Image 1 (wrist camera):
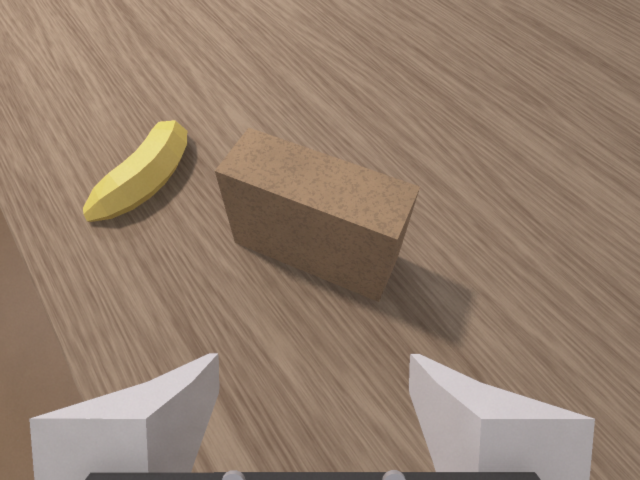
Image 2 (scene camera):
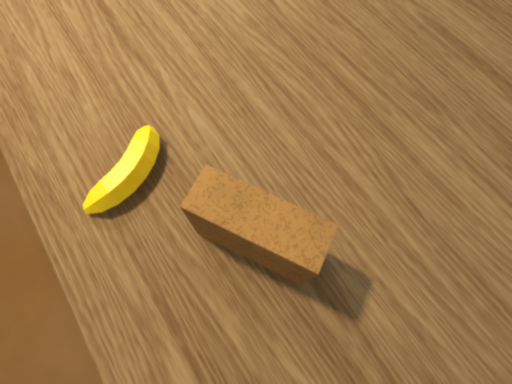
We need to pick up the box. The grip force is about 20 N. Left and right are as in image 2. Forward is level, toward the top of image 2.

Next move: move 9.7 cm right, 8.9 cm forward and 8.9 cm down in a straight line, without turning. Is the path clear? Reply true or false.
false
